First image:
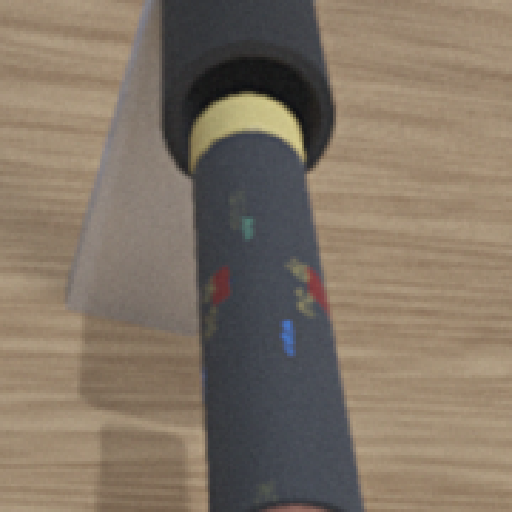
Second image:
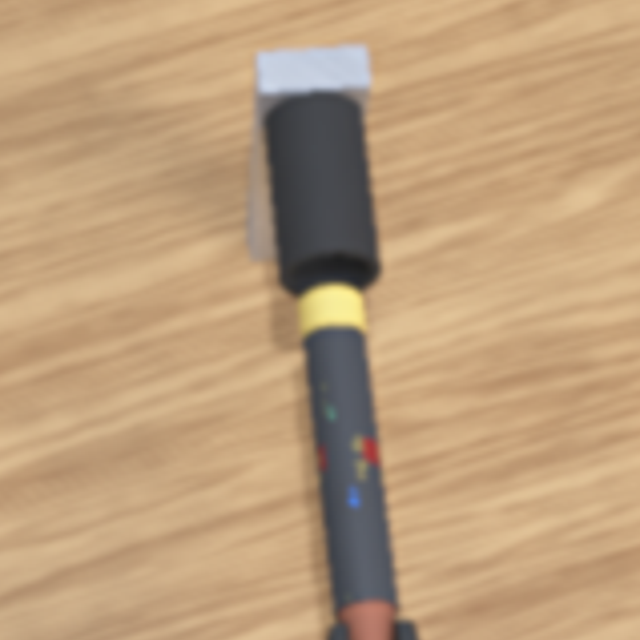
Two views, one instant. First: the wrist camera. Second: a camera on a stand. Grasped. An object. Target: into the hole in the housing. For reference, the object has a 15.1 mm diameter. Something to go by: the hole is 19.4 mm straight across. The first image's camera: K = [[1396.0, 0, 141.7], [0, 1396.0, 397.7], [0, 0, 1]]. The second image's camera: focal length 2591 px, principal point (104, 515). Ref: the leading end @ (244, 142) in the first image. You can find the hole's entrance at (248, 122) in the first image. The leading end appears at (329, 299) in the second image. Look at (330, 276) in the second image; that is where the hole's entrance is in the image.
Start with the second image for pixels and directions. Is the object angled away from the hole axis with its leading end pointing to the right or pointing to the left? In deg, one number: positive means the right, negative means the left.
0

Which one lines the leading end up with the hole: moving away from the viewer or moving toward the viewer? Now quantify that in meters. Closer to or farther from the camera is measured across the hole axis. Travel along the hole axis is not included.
Away, 0.0002 m

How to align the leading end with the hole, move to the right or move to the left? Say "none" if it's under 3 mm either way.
none
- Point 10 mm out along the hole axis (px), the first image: (251, 157)
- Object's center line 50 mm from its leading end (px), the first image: (269, 364)
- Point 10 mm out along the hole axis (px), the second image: (334, 313)
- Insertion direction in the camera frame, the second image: [-0.06, -0.92, 0.40]
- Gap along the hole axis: 0.0063 m
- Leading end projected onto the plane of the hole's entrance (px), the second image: (326, 276)
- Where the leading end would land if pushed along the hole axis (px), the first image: (242, 120)
